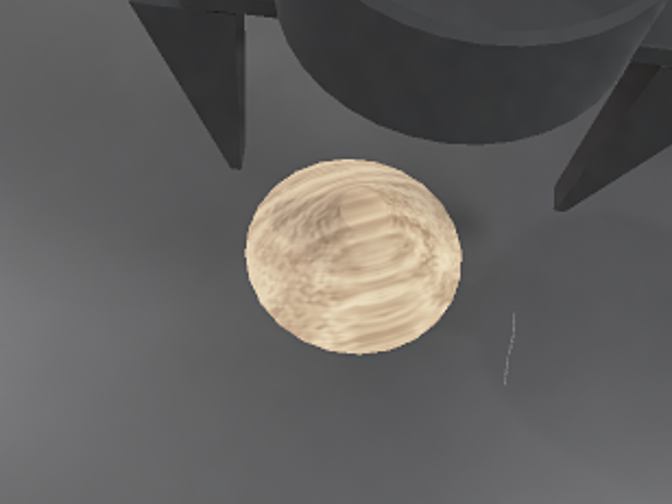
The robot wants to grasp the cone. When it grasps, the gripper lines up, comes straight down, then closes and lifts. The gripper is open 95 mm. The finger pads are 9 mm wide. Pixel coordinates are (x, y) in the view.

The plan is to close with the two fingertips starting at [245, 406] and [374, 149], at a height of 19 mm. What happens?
It slips out of the fingers as they lift.
